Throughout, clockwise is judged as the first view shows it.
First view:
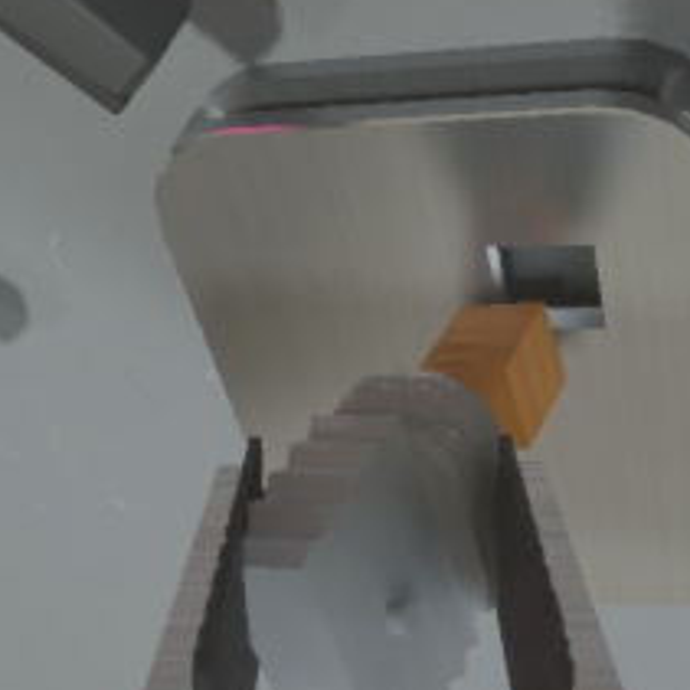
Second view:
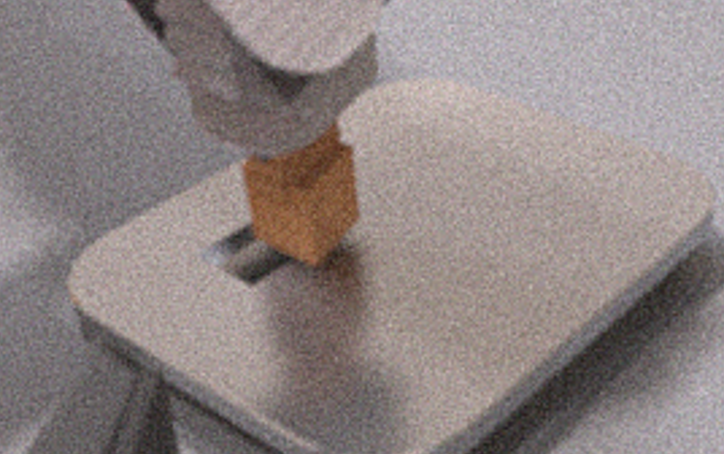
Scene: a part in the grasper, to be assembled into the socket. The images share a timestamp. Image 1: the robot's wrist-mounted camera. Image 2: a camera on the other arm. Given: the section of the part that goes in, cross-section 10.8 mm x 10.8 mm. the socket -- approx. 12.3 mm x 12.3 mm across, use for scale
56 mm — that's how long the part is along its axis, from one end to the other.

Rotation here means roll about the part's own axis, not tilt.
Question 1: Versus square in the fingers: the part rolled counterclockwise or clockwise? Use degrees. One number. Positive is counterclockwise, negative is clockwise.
18.5

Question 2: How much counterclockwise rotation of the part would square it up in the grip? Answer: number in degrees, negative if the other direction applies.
-18.5
